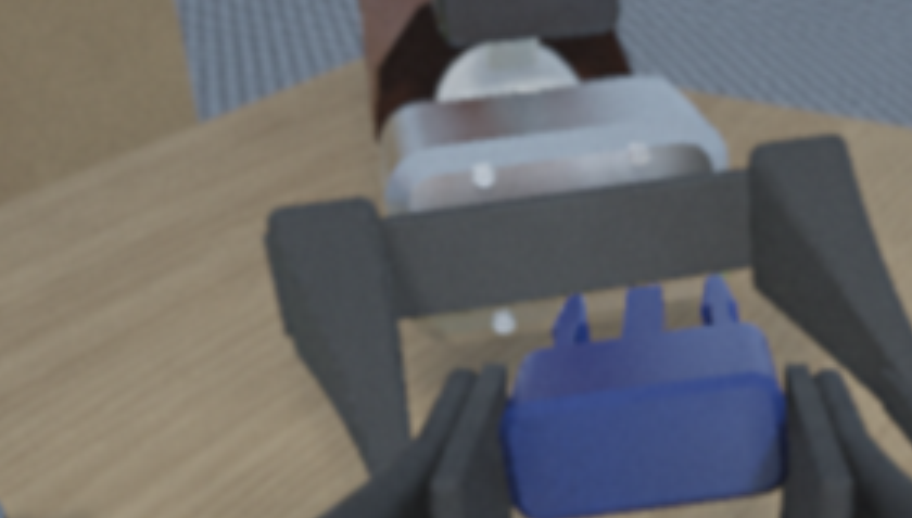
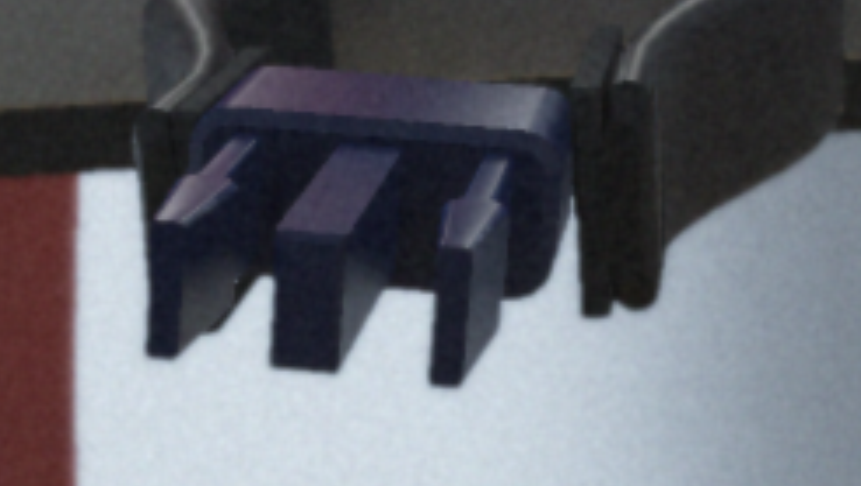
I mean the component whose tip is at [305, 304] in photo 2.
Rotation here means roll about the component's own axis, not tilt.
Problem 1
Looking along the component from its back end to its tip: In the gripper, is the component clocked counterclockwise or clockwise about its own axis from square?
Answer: Counterclockwise
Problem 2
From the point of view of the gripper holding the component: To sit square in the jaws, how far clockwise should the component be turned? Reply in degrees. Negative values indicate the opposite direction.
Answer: 8
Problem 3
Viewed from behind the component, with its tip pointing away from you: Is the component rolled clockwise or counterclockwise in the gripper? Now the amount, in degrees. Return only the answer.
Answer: 8° counterclockwise
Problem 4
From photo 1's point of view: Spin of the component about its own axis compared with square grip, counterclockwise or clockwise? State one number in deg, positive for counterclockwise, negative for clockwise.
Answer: 8
